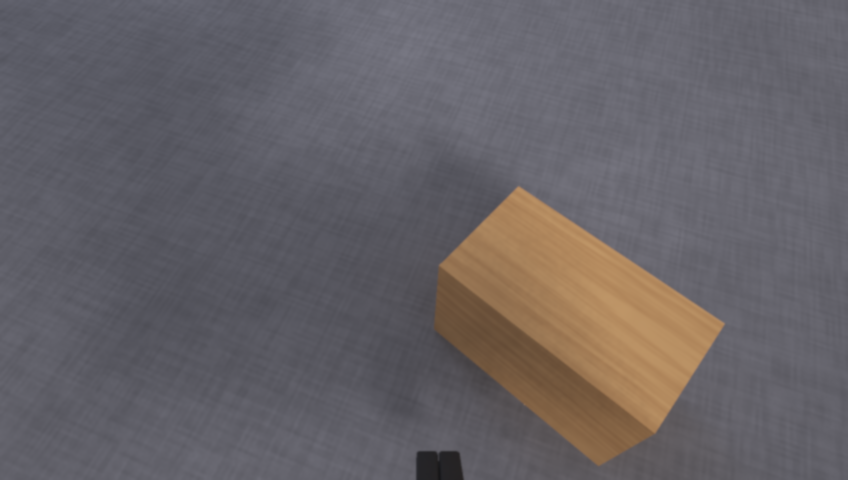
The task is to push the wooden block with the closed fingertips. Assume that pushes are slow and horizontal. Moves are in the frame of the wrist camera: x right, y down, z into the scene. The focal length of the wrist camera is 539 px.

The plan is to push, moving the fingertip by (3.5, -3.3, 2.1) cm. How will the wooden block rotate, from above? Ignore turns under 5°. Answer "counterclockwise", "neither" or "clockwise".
neither
